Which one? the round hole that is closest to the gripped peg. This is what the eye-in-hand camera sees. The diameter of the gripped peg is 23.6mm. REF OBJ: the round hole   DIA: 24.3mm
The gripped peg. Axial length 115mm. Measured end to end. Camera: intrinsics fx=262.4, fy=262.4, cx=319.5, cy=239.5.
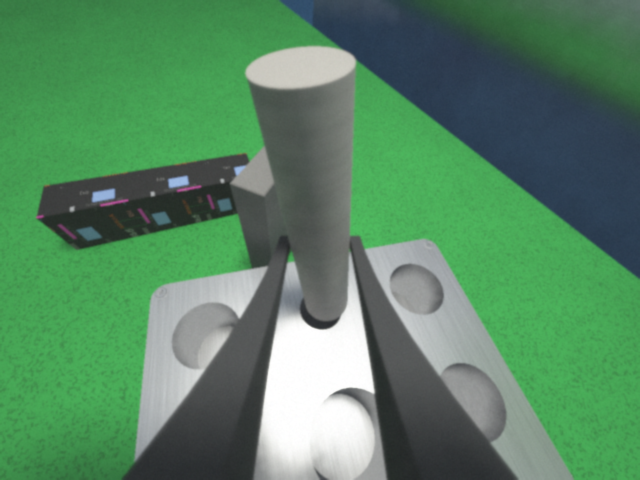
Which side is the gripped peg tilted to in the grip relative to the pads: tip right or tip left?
Right

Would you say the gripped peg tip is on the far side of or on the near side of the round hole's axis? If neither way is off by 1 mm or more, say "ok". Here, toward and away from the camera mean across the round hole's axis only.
Far side

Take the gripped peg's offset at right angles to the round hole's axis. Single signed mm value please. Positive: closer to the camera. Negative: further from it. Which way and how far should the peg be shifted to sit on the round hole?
3.4

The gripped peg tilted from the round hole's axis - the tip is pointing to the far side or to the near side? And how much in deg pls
Near side, 1 degree

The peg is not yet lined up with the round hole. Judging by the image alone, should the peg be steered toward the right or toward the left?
Toward the left

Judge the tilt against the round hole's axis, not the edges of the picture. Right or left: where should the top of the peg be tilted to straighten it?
right

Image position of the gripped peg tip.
[326, 300]

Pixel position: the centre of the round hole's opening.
[321, 308]

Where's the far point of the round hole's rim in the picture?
[326, 289]

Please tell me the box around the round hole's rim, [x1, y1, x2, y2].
[299, 288, 342, 330]

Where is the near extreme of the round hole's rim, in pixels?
[315, 329]

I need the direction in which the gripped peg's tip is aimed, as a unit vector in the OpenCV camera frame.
[0.07, 0.62, 0.78]

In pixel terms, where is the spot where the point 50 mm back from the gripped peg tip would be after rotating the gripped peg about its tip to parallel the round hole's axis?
[340, 253]

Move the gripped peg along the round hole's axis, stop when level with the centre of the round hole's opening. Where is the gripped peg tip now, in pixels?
[325, 304]

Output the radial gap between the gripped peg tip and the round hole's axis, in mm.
3.8 mm
